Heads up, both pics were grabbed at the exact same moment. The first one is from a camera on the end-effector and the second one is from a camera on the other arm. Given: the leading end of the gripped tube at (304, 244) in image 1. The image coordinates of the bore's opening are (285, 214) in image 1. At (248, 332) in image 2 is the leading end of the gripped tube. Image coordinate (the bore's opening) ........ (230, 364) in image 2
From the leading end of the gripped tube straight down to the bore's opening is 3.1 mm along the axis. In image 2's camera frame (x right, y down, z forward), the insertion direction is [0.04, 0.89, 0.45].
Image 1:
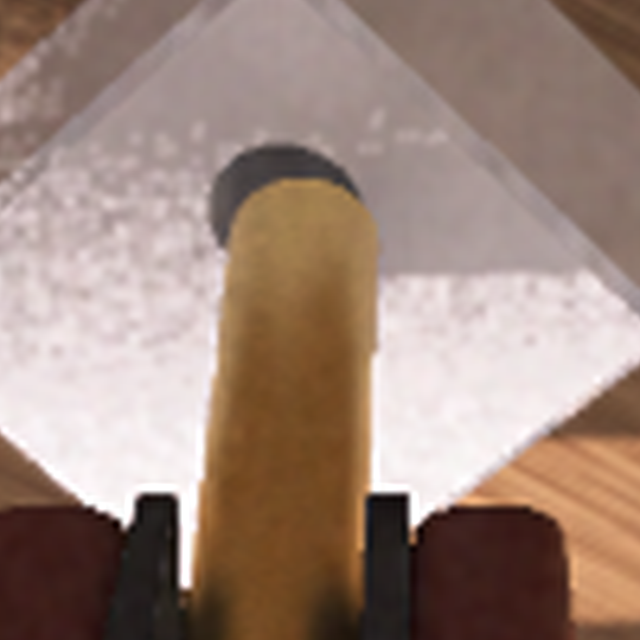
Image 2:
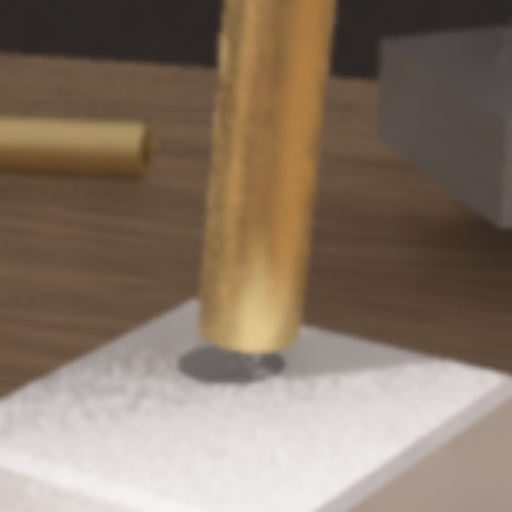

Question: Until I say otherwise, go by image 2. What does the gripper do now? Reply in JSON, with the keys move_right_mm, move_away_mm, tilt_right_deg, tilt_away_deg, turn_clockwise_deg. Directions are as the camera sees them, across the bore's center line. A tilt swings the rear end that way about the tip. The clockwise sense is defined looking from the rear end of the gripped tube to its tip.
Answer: {"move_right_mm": -1.6, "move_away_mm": 0.0, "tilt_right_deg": -5, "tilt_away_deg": -1, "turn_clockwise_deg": 0}
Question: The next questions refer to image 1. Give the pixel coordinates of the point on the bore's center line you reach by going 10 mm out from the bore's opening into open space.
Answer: (264, 294)
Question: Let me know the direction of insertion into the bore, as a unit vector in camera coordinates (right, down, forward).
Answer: [0.08, -0.54, 0.84]
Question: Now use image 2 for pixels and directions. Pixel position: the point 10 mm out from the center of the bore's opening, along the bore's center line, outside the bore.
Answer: (231, 262)
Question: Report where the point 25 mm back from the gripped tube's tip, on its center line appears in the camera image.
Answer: (273, 65)
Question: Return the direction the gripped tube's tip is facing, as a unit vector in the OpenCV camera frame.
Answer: [-0.05, 0.90, 0.44]
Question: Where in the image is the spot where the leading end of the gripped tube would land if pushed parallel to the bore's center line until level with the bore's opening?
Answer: (248, 363)
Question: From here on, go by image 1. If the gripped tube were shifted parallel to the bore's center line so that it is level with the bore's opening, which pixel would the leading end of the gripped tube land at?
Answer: (310, 219)
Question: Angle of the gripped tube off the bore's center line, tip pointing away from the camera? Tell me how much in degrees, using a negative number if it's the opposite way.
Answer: 1
